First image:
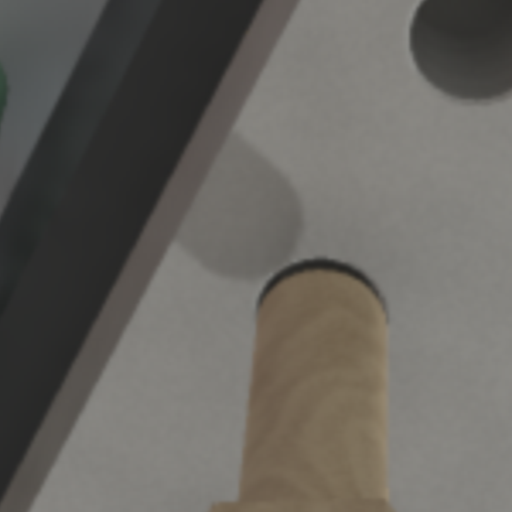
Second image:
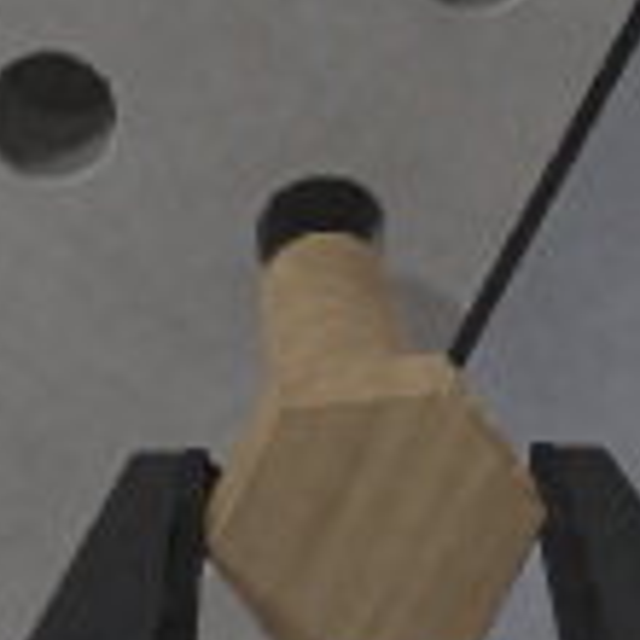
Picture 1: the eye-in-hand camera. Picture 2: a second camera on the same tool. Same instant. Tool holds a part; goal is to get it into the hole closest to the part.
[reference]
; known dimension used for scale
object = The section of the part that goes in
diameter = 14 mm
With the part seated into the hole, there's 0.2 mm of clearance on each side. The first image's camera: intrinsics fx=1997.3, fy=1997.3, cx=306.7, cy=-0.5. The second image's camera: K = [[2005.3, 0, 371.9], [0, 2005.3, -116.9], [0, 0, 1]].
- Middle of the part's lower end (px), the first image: [321, 327]
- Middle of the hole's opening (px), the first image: [319, 318]
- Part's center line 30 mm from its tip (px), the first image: [313, 495]
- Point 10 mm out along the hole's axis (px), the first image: [319, 363]
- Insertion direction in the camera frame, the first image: [0.00, -0.32, 0.95]
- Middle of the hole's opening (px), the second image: [324, 238]
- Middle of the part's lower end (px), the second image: [325, 293]
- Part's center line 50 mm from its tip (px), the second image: [372, 510]
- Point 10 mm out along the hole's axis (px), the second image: [328, 275]
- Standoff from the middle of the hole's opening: 7.8 mm
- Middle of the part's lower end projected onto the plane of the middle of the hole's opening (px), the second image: [322, 264]
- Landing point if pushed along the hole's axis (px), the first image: [320, 294]

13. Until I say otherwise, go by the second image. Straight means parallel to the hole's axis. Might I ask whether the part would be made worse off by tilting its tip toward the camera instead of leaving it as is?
No

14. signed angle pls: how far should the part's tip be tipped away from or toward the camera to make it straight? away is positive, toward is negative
-3°

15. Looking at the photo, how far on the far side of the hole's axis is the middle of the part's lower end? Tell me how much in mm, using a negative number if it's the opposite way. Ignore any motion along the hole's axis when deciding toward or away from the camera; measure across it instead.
3.0
